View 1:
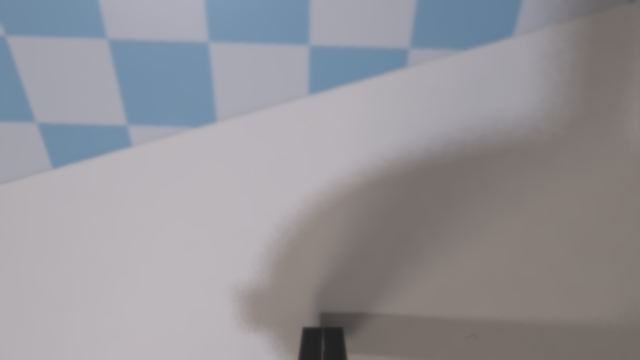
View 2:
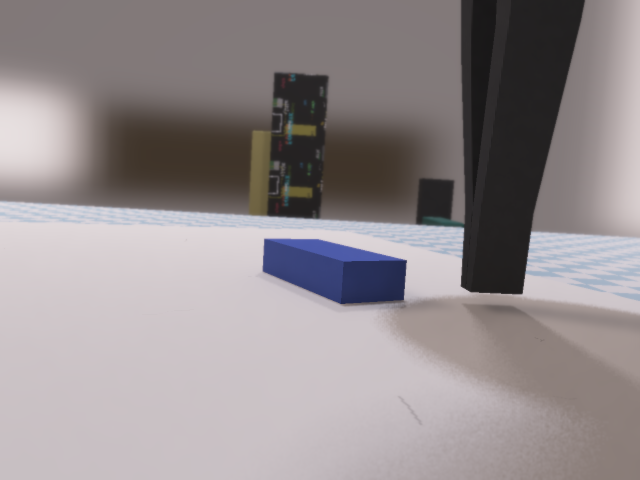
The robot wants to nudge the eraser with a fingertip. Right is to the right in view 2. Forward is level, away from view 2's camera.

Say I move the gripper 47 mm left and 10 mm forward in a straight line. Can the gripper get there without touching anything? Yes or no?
No
